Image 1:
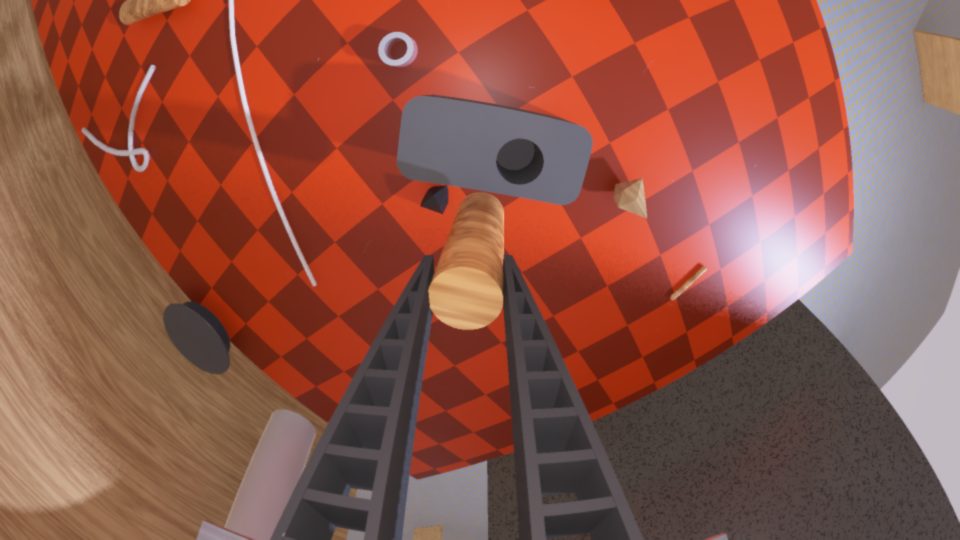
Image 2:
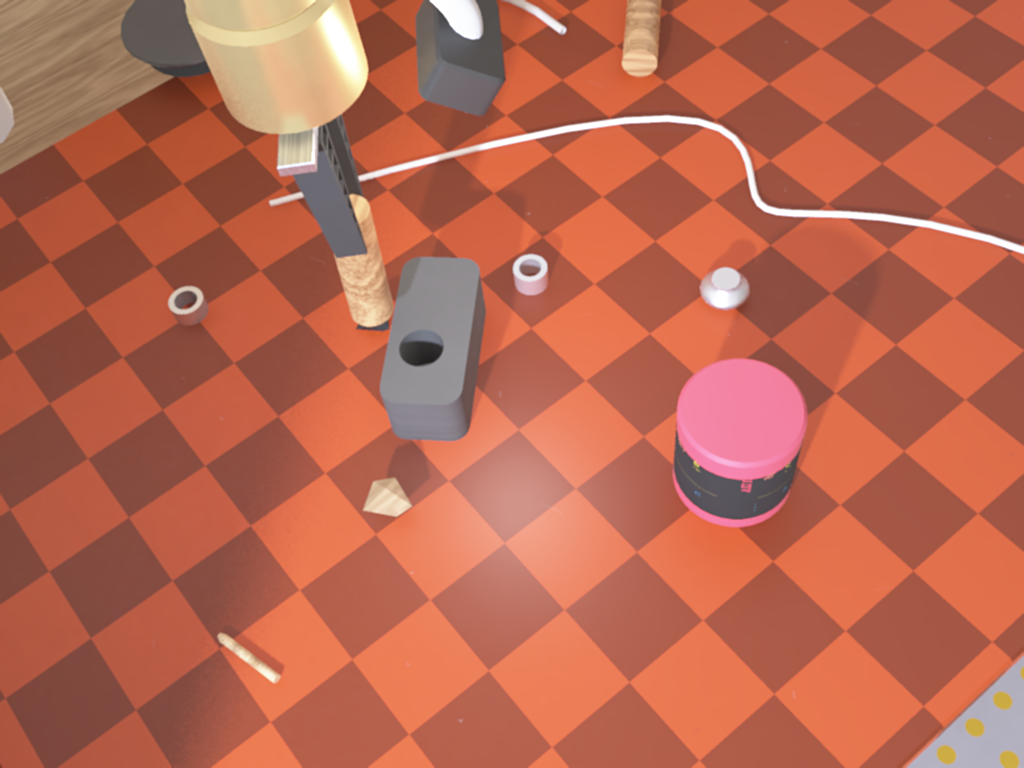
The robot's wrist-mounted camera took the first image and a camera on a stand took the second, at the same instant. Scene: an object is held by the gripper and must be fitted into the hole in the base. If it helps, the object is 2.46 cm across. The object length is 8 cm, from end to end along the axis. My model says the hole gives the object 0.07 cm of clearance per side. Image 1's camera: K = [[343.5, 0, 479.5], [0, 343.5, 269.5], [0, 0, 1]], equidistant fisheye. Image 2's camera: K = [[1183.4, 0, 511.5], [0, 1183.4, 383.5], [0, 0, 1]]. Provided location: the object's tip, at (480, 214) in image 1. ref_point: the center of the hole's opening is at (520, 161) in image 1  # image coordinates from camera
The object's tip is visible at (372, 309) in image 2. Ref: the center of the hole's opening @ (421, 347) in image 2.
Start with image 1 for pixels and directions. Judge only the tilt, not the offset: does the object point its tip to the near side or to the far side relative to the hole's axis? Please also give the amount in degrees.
1 deg to the far side

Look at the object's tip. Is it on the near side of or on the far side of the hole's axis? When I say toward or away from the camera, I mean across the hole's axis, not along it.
far side

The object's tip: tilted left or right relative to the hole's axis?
right

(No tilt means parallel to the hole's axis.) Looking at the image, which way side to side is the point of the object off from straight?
Right

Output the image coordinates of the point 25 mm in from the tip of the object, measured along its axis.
(477, 233)

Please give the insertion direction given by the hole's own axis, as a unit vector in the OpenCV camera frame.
[0.00, -0.50, 0.87]

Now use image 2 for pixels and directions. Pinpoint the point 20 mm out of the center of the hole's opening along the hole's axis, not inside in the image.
(416, 327)

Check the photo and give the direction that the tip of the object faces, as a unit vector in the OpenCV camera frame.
[0.07, 0.60, 0.80]

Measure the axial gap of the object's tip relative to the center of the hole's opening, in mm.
12.7

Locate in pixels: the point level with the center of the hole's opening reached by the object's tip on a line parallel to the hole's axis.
(376, 322)

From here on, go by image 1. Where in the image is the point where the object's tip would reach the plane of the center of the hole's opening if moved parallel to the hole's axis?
(480, 206)

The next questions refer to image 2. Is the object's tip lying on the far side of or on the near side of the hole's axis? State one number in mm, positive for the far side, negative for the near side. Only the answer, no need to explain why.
25.8

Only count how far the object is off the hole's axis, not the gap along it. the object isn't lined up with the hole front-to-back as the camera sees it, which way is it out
back, away from the camera
